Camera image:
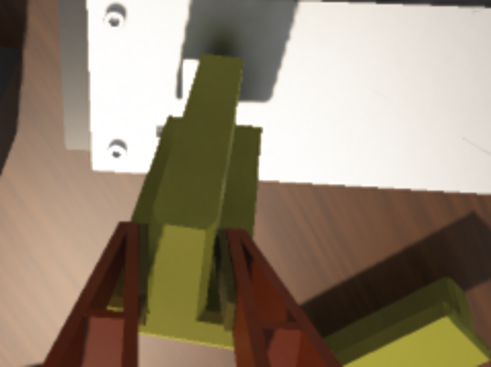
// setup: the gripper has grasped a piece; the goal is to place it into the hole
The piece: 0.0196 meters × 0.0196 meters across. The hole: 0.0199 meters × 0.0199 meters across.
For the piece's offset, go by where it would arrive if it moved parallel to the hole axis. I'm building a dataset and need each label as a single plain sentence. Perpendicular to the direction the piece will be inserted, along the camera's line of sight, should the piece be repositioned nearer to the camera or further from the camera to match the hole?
It should be repositioned further from the camera.
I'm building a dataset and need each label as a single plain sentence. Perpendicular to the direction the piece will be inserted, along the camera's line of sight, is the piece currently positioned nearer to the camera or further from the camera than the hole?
It is positioned nearer to the camera.
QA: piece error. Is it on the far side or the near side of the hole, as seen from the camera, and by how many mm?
Near side, 3 mm
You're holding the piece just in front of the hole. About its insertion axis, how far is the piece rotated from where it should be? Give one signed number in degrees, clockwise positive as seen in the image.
+3°
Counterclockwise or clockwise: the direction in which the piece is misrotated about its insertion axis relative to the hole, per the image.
clockwise
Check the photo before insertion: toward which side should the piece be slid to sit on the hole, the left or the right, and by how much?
The left, 3 mm
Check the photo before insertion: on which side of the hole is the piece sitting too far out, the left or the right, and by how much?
The right, 3 mm
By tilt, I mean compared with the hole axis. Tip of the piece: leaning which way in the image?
Right
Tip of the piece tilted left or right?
Right
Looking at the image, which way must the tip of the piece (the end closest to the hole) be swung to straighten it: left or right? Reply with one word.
left
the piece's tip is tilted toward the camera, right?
no
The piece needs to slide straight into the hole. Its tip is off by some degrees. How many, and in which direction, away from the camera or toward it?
11 degrees, away from the camera.
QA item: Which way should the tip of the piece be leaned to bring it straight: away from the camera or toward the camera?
The tip should be leaned 11° toward the camera.
